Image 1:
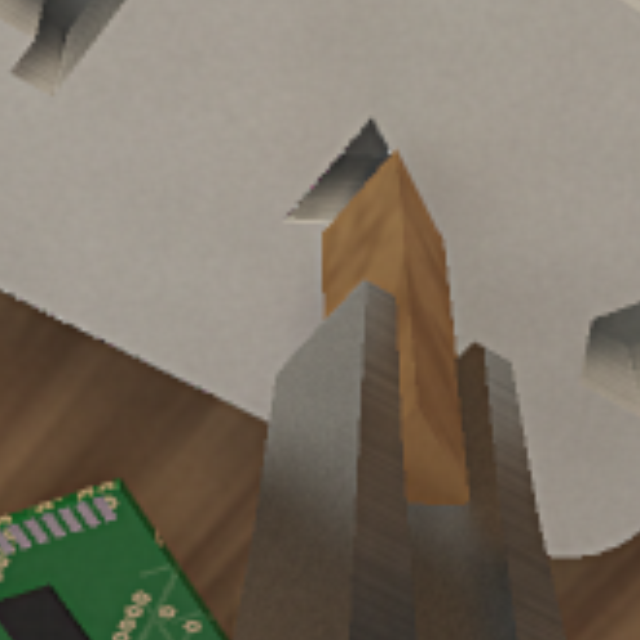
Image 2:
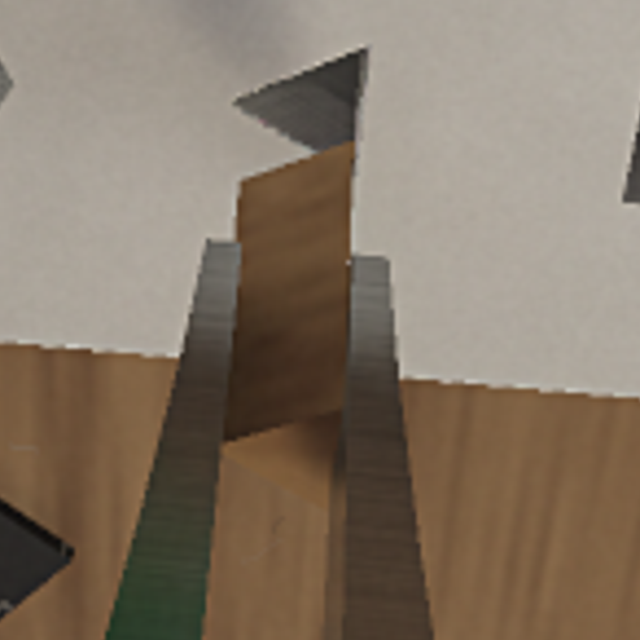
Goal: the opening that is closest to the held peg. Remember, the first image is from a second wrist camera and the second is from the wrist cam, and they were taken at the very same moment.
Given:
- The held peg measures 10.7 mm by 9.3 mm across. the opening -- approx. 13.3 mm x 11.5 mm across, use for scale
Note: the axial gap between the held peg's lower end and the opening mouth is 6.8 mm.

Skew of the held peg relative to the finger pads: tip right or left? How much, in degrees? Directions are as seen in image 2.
0°
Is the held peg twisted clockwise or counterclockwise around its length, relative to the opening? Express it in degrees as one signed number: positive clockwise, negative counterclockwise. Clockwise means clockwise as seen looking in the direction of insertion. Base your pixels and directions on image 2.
1
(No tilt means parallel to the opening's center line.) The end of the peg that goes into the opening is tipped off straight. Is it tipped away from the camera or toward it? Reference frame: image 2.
toward
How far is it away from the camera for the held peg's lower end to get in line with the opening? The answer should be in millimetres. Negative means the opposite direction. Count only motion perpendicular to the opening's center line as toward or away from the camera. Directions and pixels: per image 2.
-3.5
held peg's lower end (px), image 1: (387, 208)
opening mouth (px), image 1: (363, 190)
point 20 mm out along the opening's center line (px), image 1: (365, 332)
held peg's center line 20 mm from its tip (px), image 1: (398, 353)
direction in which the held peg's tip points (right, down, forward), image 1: [-0.10, -0.52, 0.85]
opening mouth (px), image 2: (317, 109)
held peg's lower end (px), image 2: (311, 187)
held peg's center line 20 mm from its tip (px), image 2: (301, 339)
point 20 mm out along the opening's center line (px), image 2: (308, 245)
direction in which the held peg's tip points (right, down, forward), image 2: [0.10, -0.67, 0.73]
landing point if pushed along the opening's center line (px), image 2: (314, 143)
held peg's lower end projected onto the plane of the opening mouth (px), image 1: (386, 164)
